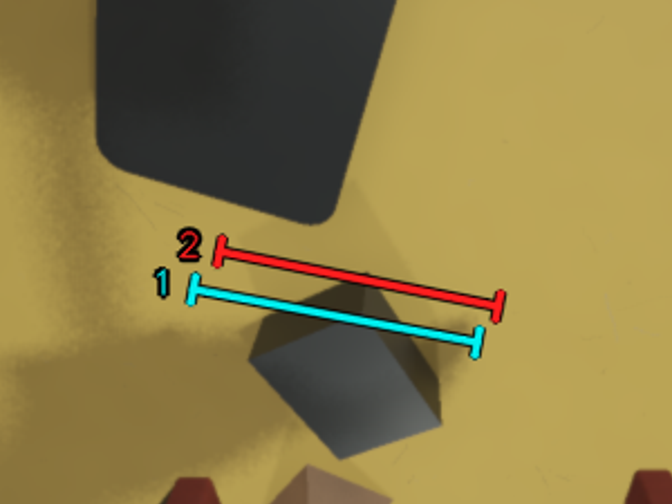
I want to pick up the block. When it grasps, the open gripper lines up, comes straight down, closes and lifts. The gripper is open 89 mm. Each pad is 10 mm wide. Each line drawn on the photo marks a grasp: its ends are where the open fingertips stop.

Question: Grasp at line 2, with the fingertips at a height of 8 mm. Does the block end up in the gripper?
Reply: No.
